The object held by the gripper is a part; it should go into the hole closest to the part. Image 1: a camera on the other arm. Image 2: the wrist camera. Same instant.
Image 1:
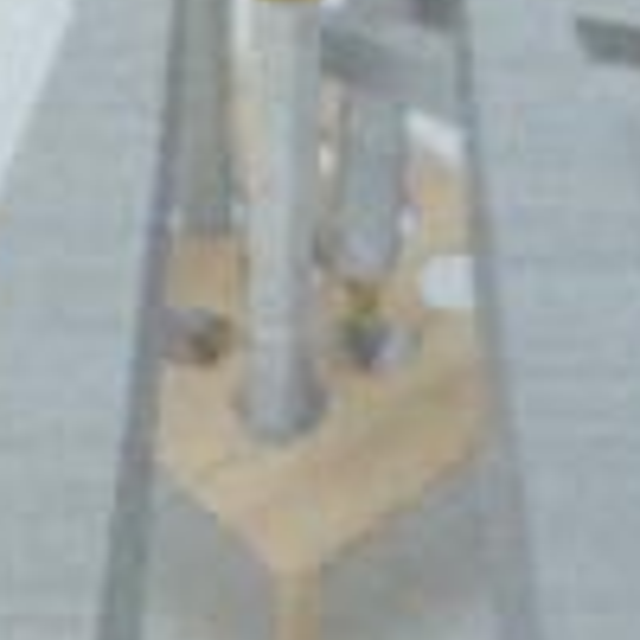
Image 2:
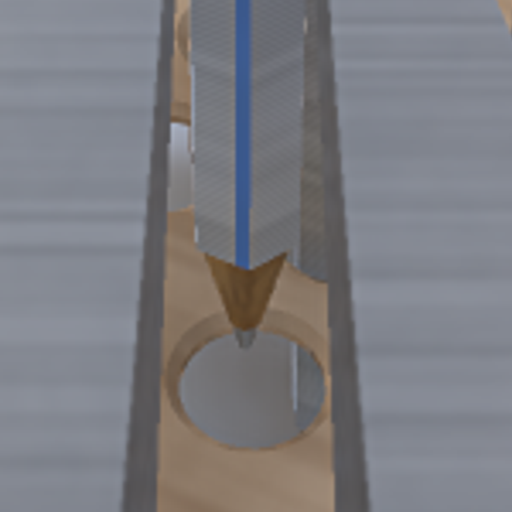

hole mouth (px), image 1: [370, 338]
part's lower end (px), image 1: [363, 328]
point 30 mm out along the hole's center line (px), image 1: [379, 183]
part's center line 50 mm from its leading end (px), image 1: [376, 54]
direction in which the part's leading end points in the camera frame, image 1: [-0.02, 0.76, 0.65]
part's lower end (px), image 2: [245, 345]
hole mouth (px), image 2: [252, 376]
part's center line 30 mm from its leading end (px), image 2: [245, 56]
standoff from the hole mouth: 2.3 mm
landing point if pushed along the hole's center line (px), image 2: [245, 365]
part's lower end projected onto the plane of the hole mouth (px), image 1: [362, 339]

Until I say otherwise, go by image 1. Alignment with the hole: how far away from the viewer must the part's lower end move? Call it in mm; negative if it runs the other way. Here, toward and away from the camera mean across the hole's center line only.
0.2
